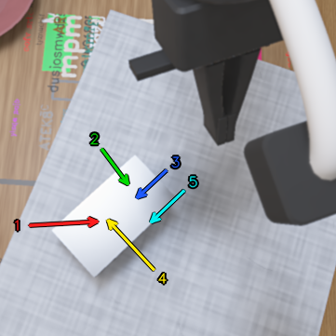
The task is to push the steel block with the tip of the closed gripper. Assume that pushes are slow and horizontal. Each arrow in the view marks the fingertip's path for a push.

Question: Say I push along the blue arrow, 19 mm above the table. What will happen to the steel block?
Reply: It slides along with almost no turn.
